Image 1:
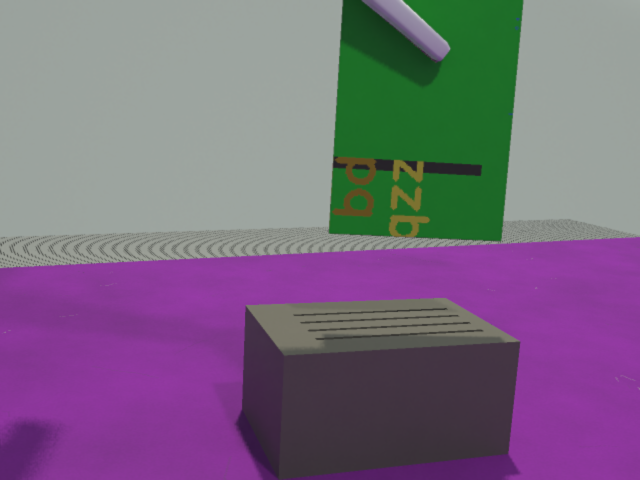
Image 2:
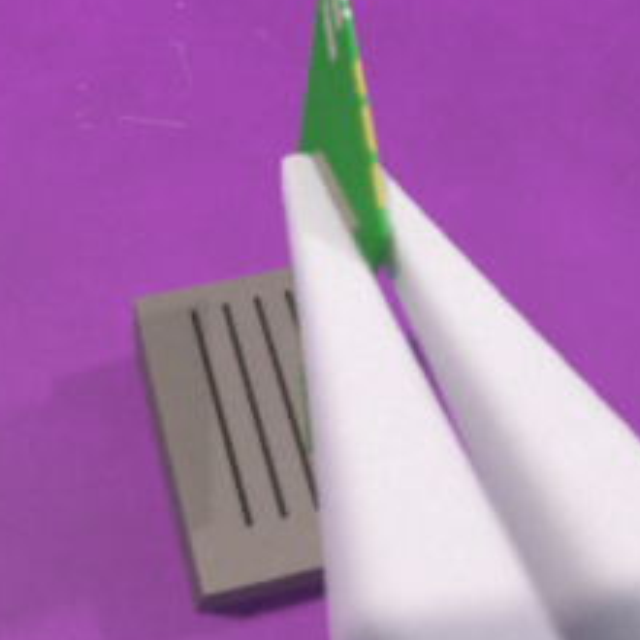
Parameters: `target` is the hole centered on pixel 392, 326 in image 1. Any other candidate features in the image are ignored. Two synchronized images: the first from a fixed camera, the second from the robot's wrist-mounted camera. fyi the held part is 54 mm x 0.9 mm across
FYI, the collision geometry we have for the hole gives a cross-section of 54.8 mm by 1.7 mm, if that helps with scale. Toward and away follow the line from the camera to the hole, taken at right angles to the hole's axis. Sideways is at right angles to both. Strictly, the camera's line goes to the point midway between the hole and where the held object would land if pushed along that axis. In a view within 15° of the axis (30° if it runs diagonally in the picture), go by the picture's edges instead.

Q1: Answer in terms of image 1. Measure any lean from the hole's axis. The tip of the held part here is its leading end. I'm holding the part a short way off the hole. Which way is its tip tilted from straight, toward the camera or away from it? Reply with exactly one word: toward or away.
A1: toward

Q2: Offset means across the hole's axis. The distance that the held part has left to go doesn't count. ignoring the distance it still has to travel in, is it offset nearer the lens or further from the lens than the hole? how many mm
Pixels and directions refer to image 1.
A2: further from the lens, 2.1 mm

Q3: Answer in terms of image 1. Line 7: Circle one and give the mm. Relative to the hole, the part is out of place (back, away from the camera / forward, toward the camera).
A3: Back, away from the camera, 2.1 mm

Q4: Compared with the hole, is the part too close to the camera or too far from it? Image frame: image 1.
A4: Too far

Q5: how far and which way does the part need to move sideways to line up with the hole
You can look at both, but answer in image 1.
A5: 5.2 mm left

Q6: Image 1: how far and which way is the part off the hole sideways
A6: 5.2 mm right

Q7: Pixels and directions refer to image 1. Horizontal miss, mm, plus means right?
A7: 5.2 mm
